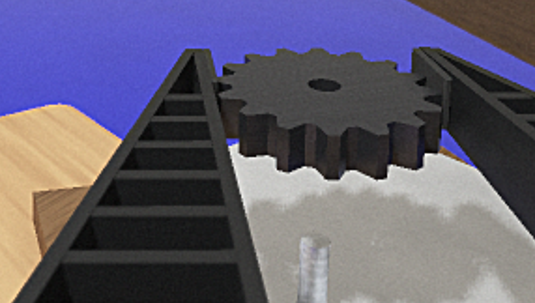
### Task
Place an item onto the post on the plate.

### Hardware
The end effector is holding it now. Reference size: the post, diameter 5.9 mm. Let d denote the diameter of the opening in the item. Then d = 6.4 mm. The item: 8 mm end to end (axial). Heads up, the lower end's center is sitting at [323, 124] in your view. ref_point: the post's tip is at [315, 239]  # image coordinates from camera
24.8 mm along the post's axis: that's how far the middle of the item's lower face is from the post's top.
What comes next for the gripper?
It's lined up and straight, so push it straight on.
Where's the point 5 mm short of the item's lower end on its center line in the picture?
[323, 100]
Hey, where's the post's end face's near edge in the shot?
[315, 247]
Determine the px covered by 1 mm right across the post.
5.2
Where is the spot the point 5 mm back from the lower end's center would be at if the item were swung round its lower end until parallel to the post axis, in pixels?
[324, 100]
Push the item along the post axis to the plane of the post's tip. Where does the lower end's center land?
[315, 239]
